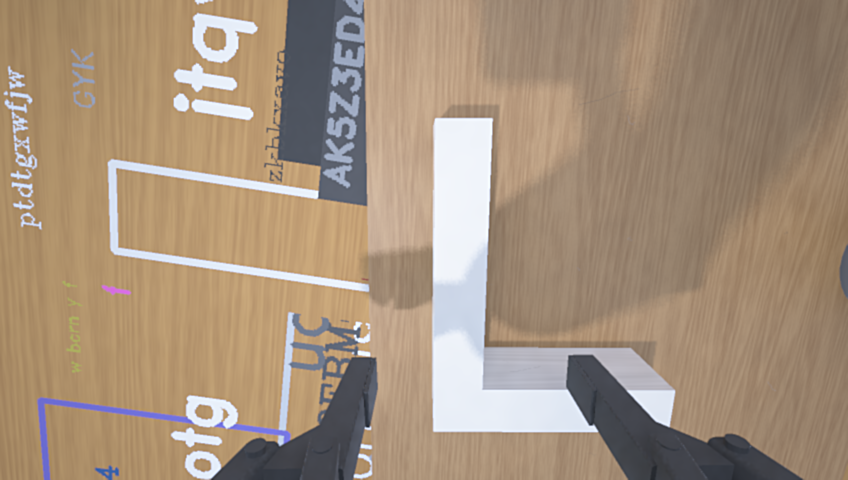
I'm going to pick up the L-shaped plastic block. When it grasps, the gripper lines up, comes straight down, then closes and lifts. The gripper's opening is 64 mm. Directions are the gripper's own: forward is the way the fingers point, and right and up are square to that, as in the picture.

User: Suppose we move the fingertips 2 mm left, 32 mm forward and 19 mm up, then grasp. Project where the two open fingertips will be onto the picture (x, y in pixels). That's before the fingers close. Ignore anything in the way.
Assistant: [379, 287] and [535, 285]

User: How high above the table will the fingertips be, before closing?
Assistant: 20 mm

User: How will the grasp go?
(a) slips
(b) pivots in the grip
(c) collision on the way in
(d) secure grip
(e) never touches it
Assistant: d

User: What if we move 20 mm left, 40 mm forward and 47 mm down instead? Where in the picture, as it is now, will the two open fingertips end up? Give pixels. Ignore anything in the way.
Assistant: [350, 415] and [487, 414]
